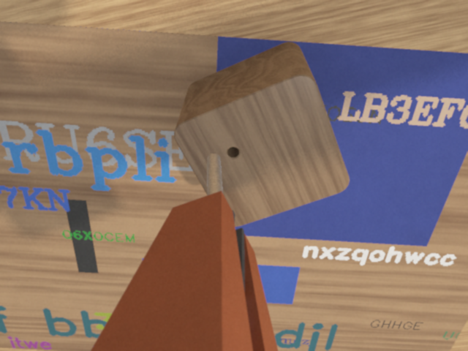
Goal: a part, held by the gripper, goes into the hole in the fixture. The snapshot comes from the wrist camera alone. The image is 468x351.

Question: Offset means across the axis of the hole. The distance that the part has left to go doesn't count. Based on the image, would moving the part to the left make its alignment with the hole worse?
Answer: Yes

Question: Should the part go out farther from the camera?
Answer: Yes

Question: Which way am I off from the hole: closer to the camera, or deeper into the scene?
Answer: Closer to the camera.

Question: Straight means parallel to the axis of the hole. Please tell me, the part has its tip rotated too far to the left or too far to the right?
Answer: Too far to the left.

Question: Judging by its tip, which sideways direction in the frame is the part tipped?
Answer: Left
